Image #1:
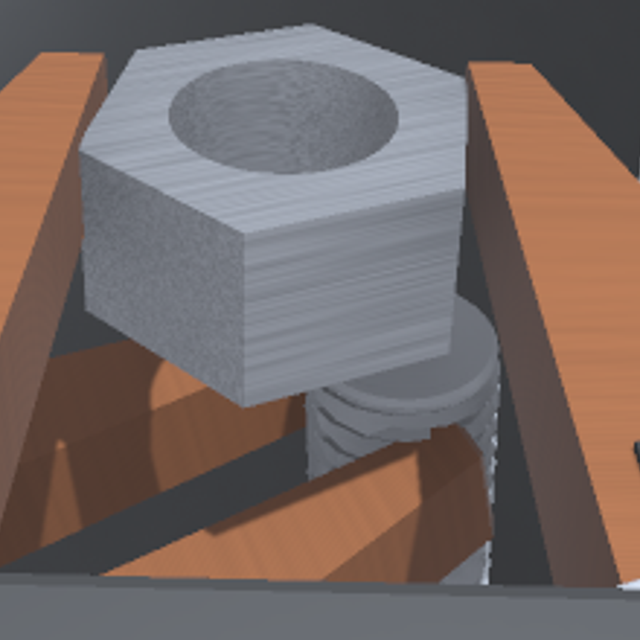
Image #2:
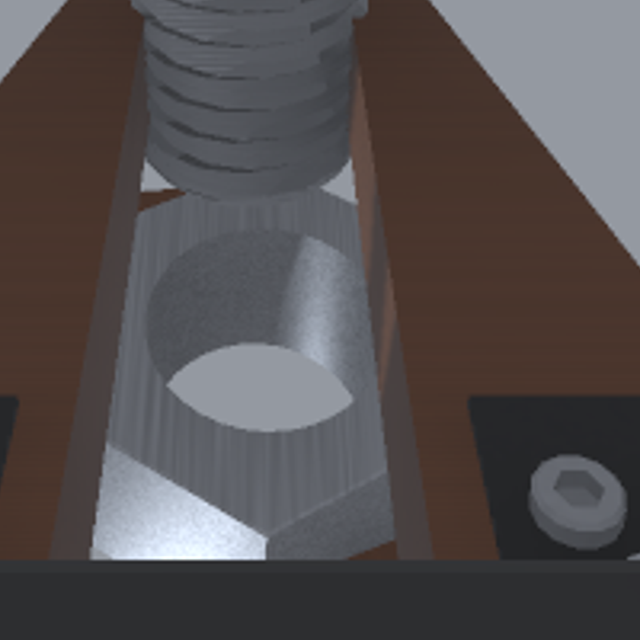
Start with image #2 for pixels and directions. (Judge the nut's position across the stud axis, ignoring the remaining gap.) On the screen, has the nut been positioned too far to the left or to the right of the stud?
It has been positioned too far to the right.
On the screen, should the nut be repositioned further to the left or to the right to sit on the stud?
It should be repositioned further to the left.
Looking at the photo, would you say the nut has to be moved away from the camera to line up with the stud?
Yes
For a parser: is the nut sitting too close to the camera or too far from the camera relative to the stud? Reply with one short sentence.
It is too close to the camera.
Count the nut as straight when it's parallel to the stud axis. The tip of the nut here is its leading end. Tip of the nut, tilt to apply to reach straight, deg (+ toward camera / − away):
-2°
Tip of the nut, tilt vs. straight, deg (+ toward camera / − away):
2°
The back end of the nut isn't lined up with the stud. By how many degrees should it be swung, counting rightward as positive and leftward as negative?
+2°
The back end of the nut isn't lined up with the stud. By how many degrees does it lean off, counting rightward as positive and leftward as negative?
-2°
